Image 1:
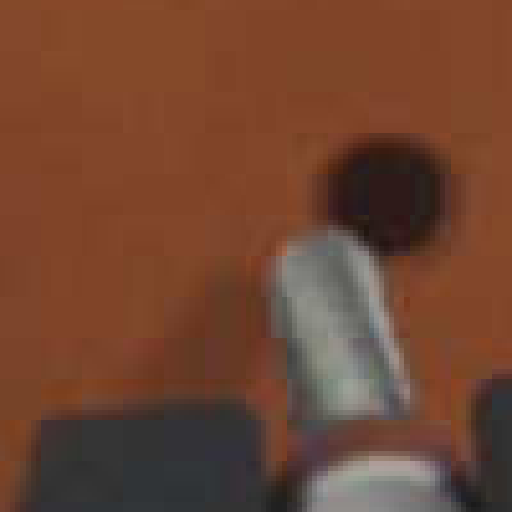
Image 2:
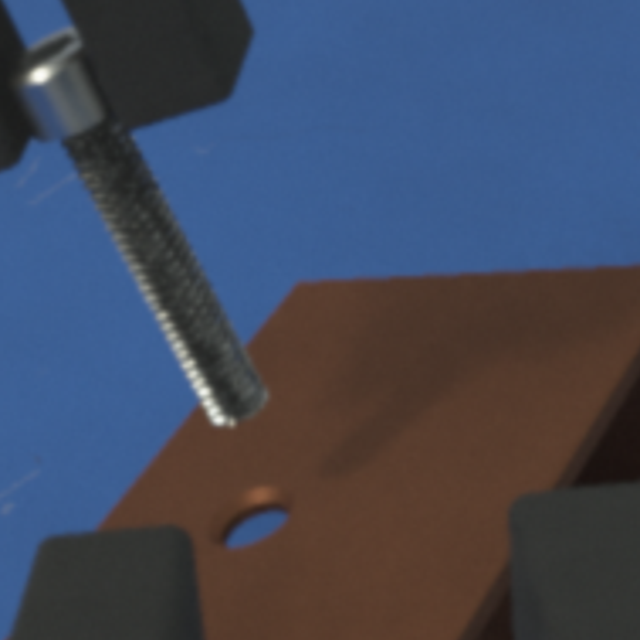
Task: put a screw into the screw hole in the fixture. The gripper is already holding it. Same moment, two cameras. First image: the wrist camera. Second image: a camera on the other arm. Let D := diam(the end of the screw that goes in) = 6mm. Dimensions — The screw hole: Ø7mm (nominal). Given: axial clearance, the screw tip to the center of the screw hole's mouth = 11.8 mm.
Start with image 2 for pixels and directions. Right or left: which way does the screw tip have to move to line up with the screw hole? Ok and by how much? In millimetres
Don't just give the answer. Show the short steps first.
Tip at (240, 408), screw hole at (250, 516)
Gap along the axis ≈ 11.8 mm
Pushed straight in, it lands at (288, 506)
Its miss has a component of 38.6 px right
Scale that way ≈ 10.36 px/mm
Offset = 38.6 / 10.36 = 3.7 mm
So: left, 3.7 mm

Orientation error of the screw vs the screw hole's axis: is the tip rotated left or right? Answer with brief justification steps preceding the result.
Tip at (240, 408)
30 mm back along its center line: (87, 122)
If it were straight, that would be at (101, 121)
The difference has a component of 13.2 px left
At about 11.91 px/mm, that's 13.2 / 11.91 = 1.1 mm
Its tail end leans asin(1.1 / 30) = 2° that way, so its tip points right
So: right

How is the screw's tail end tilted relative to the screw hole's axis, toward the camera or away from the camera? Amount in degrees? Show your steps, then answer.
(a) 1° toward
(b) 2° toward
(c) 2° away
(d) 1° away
If it were straight, the screw would be seen about 62° from end-on
It's seen about 64° from end-on
Its tail end leans 64 - 62 = 2° away from the camera, so its tip points toward the camera
So: c

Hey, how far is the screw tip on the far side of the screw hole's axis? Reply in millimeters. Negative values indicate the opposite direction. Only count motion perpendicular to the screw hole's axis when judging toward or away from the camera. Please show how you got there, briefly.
Image 2: tip at (240, 408), screw hole at (250, 516)
Image 1: tip at (322, 278), screw hole at (387, 206)
Let g be the gap along the axis, d the offset away from image 2's camera, and s the offset to the right in image 2
s ≈ 3.7 mm
In image 2 it looks 9.3 mm out along the axis: 0.85 g + 0.52 d - 0.01 s = 9.3
In image 1 it looks 3.4 mm out along the axis: 0.29 g + 0.89 d + 0.34 s = 3.4
Solving: g = 11.9 mm, d = -1.5 mm
So: -1.5

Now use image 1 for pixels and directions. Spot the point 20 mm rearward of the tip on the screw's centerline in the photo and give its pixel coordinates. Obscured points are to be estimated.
(352, 415)

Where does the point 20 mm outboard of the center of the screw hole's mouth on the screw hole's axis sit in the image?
(402, 318)

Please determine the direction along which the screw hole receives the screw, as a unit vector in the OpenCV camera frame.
[-0.03, -0.41, 0.91]

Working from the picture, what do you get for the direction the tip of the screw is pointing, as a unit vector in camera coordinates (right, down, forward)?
[-0.08, -0.43, 0.90]

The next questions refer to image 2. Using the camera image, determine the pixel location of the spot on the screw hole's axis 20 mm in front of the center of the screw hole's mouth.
(165, 347)

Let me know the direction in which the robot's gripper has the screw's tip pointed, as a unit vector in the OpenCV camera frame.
[0.40, 0.73, 0.55]

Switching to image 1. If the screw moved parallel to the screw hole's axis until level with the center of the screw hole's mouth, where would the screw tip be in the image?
(319, 215)
